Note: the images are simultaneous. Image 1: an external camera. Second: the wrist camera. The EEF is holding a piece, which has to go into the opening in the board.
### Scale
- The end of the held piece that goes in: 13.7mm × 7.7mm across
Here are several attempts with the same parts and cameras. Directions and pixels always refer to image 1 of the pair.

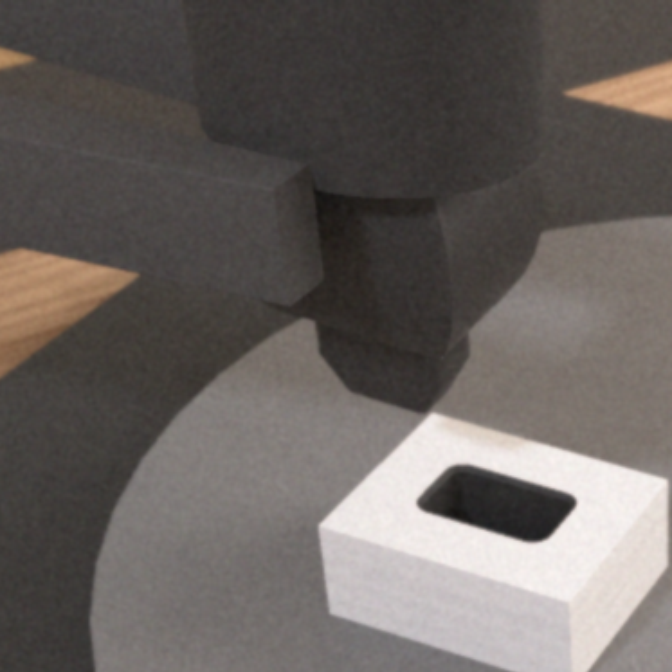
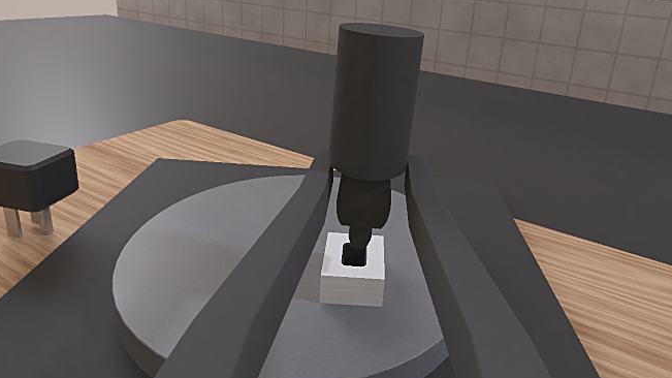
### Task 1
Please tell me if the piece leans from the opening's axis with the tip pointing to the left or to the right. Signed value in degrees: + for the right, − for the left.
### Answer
0
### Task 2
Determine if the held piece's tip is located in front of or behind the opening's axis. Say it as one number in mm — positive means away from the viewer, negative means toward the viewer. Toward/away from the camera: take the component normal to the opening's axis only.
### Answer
4

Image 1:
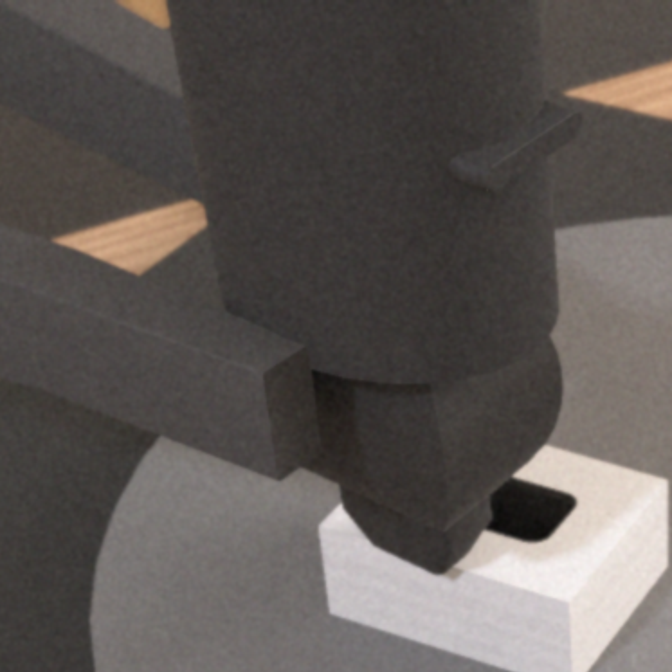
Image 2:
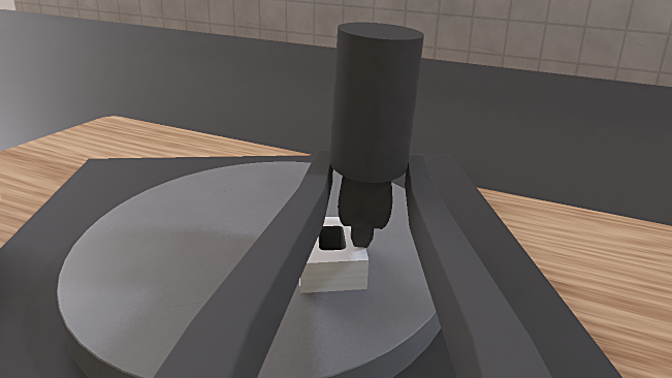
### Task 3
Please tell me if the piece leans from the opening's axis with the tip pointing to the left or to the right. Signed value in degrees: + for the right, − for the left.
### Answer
1
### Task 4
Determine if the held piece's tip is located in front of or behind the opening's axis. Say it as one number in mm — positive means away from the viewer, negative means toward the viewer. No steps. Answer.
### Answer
-7

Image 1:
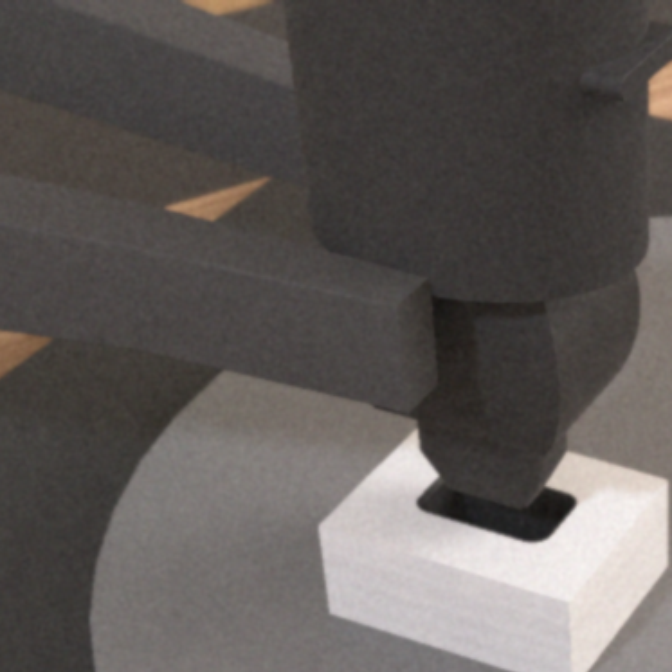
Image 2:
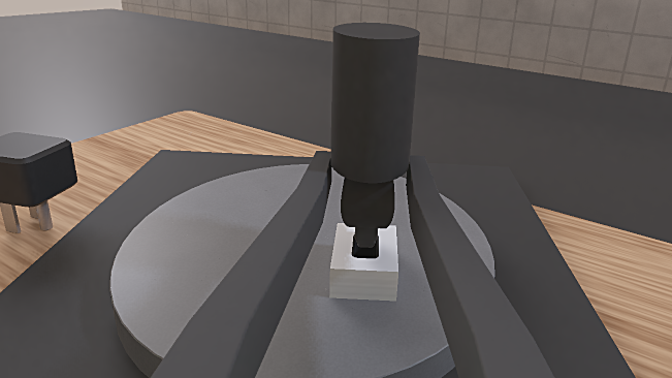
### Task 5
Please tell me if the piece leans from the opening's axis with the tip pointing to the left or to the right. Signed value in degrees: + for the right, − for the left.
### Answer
0
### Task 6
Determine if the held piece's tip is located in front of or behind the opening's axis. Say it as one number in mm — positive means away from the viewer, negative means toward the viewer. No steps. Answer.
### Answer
0

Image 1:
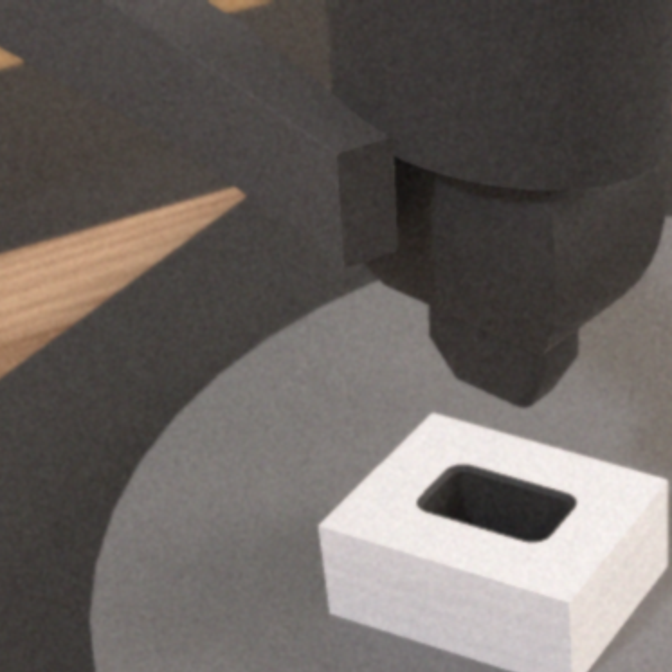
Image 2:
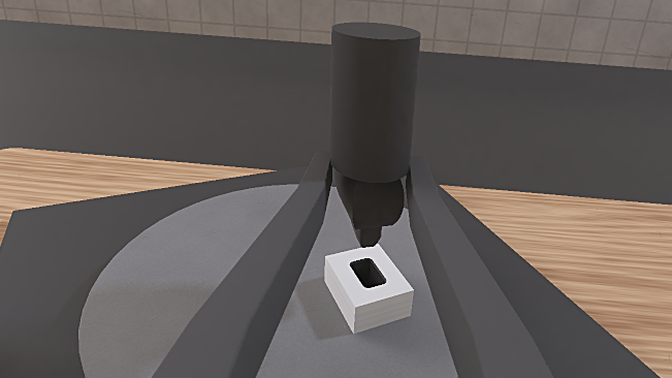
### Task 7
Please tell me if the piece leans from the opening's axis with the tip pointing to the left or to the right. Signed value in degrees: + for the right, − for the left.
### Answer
-2
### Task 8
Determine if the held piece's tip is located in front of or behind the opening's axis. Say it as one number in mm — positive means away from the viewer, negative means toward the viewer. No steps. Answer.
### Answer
1

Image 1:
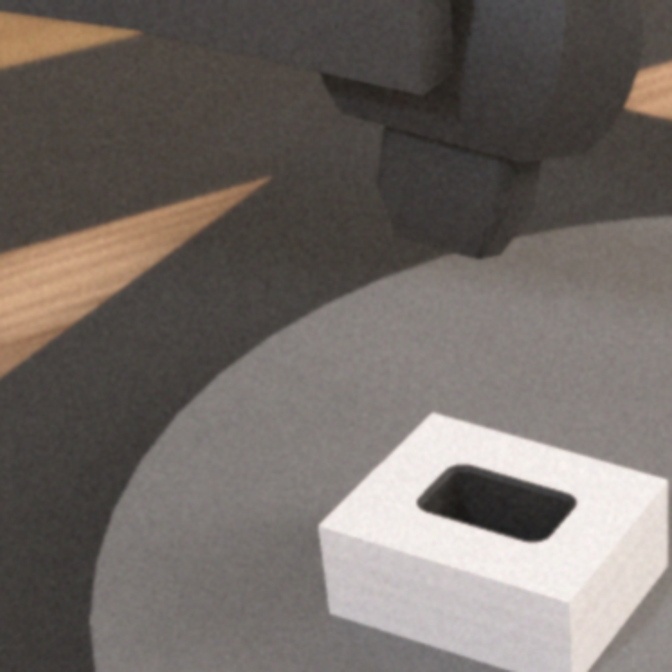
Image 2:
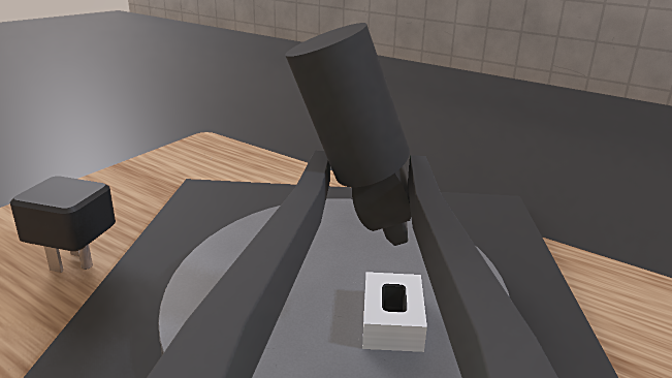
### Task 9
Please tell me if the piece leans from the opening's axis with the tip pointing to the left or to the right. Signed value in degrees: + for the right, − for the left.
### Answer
-12
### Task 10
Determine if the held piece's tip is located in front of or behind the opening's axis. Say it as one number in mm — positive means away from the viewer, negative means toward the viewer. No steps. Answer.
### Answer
2
